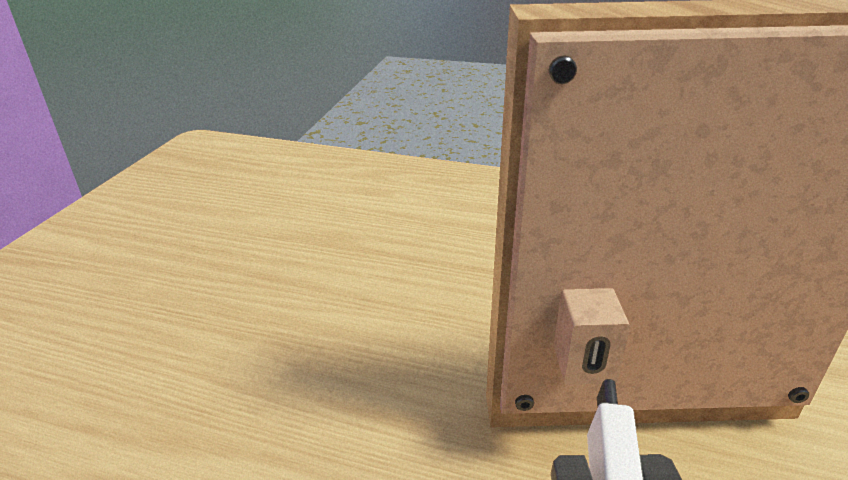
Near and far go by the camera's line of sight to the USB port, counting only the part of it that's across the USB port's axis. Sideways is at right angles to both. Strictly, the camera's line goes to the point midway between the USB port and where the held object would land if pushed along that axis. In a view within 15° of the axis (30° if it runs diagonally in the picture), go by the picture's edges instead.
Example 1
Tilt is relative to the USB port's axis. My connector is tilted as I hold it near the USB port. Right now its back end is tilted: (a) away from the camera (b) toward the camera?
a
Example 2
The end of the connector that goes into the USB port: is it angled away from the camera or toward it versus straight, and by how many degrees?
Toward the camera, 6°
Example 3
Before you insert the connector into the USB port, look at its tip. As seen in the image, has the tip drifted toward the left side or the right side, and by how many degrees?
The right side, 12 degrees
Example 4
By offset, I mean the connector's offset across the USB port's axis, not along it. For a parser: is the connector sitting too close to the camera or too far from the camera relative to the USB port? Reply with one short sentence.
It is too far from the camera.
